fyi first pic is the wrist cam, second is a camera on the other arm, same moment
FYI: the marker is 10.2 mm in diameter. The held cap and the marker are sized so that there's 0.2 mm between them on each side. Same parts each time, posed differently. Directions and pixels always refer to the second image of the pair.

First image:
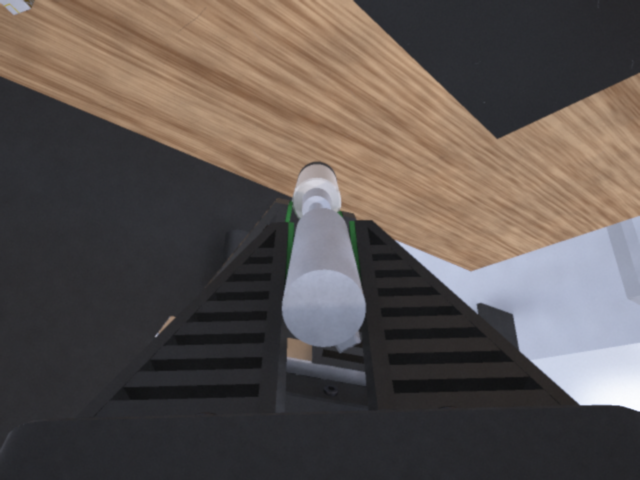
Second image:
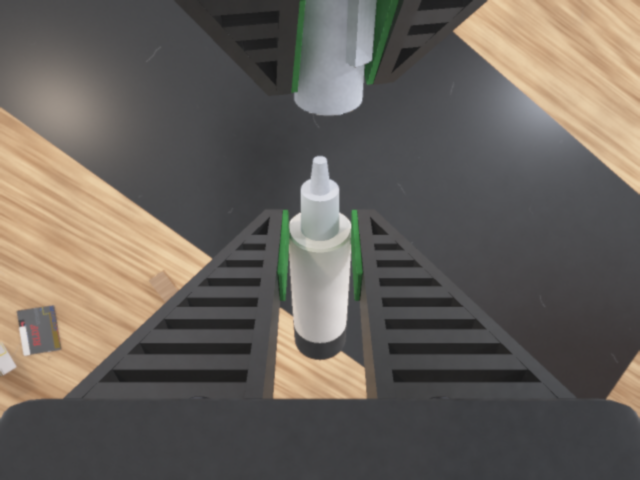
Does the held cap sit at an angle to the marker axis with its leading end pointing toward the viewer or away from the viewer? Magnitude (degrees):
0 degrees
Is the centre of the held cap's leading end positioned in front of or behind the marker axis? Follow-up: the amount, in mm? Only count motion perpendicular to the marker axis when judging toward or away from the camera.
In front, 0.7 mm
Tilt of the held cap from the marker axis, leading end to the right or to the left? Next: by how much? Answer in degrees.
0 degrees

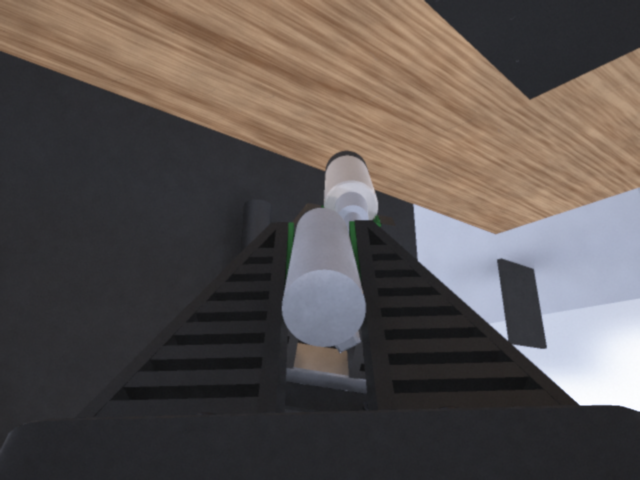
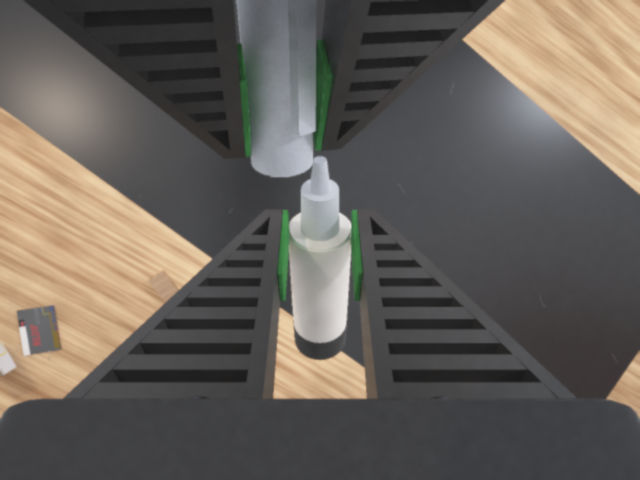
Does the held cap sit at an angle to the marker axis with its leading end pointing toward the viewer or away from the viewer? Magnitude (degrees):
Toward, 5 degrees
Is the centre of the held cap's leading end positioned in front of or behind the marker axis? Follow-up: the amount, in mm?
In front, 1.5 mm
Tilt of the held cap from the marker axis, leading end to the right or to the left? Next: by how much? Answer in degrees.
Left, 1 degree

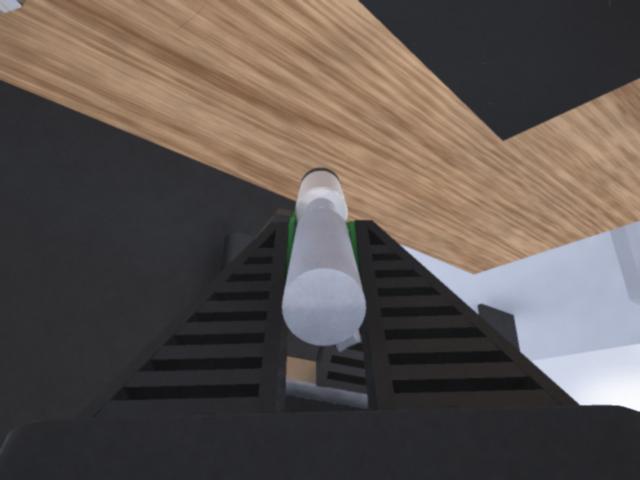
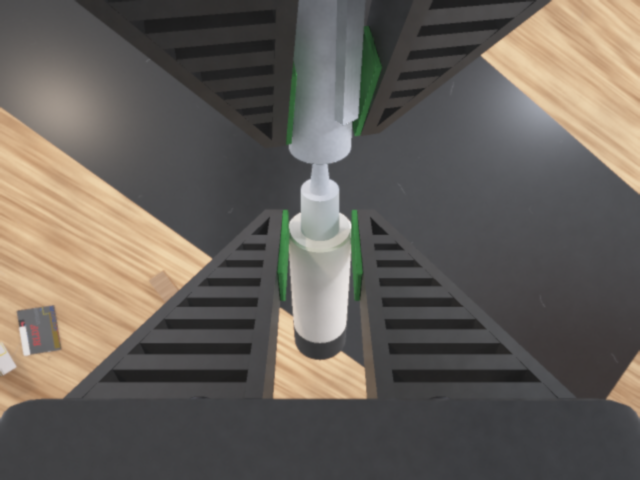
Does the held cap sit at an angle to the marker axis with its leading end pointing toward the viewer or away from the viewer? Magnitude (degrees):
0 degrees
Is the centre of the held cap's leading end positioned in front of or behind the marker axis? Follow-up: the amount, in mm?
Behind, 0.1 mm
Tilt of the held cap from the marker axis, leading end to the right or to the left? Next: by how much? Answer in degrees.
0 degrees

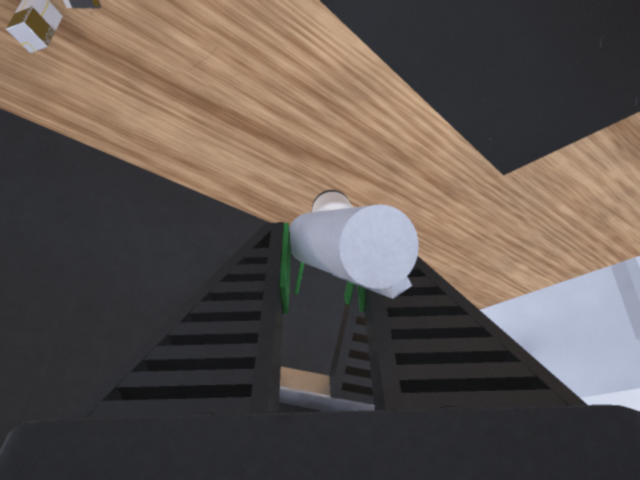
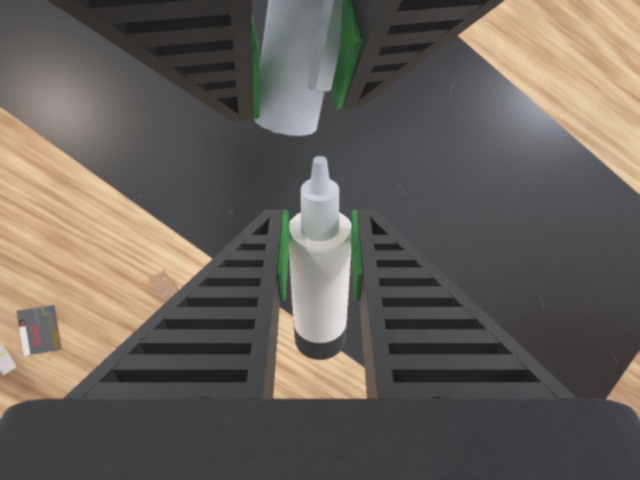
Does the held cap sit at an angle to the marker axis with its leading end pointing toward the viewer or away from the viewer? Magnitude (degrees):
Toward, 11 degrees
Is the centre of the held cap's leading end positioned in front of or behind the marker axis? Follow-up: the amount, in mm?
Behind, 0.7 mm
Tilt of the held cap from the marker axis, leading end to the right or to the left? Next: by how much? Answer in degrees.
Left, 12 degrees
